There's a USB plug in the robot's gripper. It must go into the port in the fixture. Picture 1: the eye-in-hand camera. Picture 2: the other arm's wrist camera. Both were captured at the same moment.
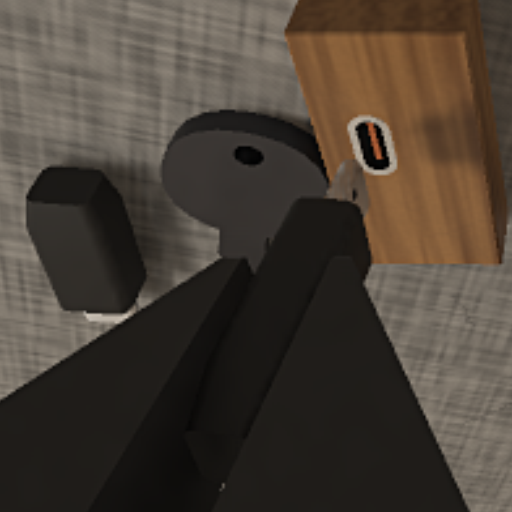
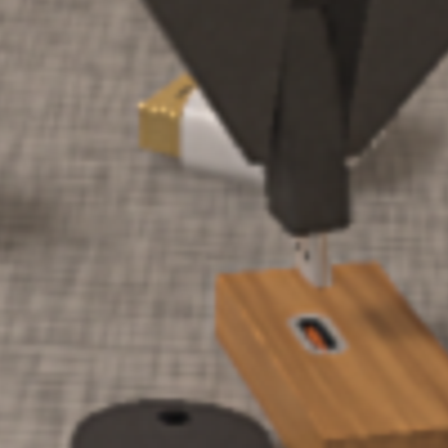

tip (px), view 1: (356, 183)
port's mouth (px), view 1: (373, 146)
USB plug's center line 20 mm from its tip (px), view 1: (285, 333)
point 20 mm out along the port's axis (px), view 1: (331, 291)
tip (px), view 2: (315, 276)
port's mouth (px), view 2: (317, 334)
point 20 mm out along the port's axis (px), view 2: (324, 174)
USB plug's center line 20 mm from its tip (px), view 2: (299, 110)
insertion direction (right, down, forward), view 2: [-0.08, 0.83, 0.55]
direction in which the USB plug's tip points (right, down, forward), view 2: [0.05, 0.85, 0.52]
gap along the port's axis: 6.8 mm
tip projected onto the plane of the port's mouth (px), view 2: (312, 329)
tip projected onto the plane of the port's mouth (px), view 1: (370, 138)

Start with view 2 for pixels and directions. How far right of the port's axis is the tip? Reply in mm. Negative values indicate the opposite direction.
-0.6

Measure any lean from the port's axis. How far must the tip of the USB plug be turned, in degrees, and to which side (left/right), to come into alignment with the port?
7 degrees, left

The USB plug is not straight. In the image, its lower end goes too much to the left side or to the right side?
right

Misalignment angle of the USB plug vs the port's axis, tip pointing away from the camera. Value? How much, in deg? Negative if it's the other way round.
-3

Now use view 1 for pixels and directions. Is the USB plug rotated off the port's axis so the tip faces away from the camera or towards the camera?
away

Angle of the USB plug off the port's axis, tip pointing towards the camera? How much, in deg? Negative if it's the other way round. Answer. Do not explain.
-2
